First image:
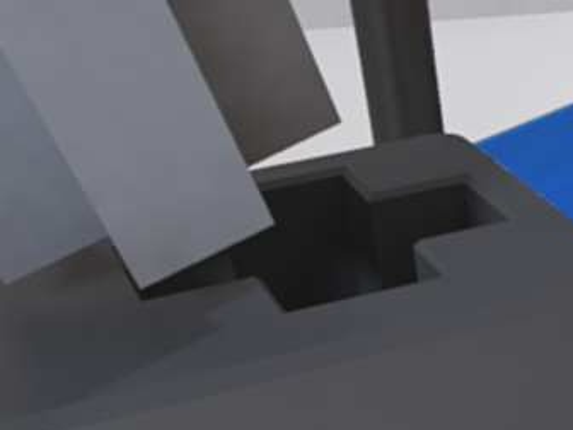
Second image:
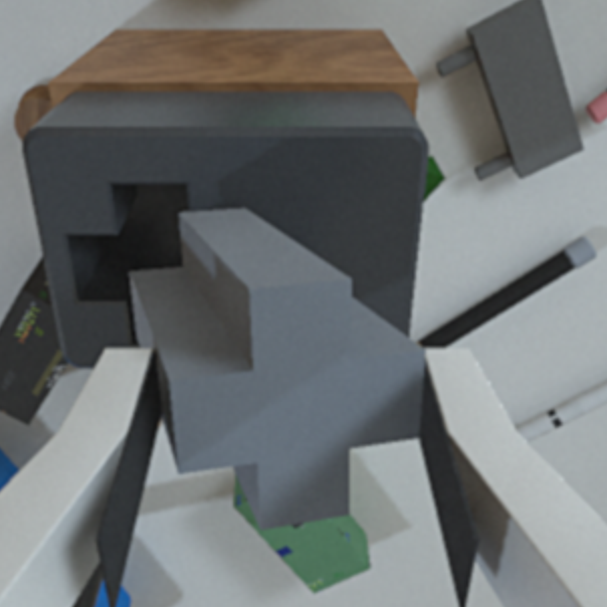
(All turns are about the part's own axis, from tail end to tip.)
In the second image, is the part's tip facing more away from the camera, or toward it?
Away
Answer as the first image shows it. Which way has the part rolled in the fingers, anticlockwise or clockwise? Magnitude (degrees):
Anticlockwise, 2°
